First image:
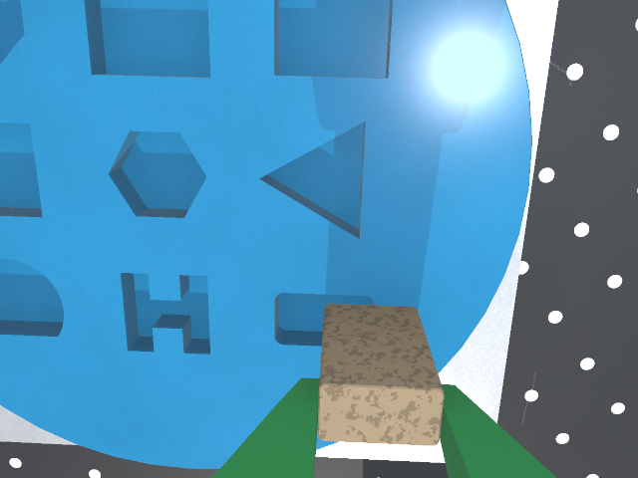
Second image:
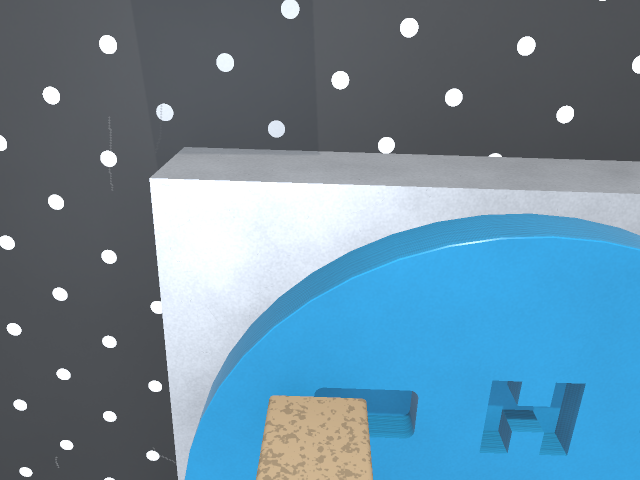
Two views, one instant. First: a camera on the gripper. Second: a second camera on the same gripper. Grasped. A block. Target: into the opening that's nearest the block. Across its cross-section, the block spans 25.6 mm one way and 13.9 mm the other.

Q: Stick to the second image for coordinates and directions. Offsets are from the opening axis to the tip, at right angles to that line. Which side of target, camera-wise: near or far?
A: Near.

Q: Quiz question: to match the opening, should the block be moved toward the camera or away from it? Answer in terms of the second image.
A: Away from it

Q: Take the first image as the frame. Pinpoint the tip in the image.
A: [369, 327]

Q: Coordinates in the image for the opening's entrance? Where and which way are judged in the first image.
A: [323, 320]

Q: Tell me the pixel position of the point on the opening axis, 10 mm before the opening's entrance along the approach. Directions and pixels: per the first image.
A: [322, 337]

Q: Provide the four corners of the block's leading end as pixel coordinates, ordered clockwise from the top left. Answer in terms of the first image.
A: [324, 302], [418, 306], [414, 351], [323, 348]

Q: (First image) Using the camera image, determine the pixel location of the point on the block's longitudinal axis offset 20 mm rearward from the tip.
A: [374, 365]

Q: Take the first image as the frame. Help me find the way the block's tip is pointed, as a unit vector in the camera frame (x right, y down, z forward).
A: [0.04, -0.30, 0.95]

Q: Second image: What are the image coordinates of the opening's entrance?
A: [365, 413]

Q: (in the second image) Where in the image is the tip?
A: [317, 417]

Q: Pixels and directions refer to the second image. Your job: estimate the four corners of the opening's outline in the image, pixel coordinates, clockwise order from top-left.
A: [314, 387], [419, 390], [413, 438], [313, 435]

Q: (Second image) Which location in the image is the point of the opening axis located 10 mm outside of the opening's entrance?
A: [367, 440]

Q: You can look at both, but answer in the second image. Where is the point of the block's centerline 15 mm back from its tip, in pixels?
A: [315, 459]

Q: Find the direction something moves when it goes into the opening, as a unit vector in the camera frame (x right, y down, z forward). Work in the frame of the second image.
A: [0.02, -0.38, 0.92]

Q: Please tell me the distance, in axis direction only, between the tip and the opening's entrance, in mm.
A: 2.5

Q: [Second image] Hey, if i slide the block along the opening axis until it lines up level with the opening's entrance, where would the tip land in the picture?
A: [317, 411]

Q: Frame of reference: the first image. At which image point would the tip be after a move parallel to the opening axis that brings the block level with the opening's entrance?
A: [369, 323]

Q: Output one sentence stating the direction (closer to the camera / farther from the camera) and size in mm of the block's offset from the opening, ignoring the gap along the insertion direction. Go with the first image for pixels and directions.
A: The block is 1.0 mm farther from the camera.
